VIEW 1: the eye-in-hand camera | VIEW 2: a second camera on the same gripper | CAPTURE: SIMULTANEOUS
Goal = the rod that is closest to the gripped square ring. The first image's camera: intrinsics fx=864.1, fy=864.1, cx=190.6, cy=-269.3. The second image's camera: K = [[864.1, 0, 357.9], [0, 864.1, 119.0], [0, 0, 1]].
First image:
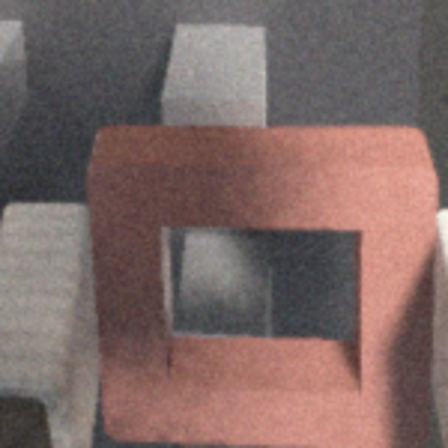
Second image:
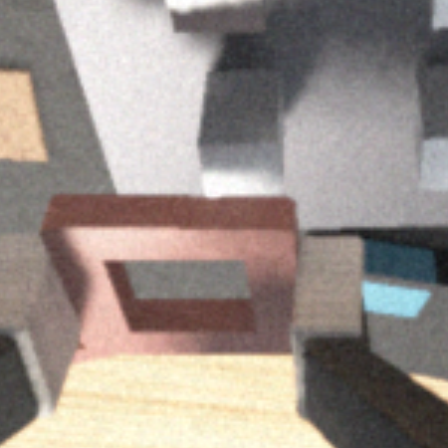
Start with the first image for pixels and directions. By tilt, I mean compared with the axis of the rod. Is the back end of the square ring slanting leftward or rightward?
It slants rightward.
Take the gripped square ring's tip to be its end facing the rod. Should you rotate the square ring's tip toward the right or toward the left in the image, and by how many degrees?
Toward the right, 2°
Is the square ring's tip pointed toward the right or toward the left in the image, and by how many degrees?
Toward the left, 2°
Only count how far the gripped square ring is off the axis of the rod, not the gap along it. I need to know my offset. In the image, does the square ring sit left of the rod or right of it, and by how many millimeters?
Right of it, 6 mm
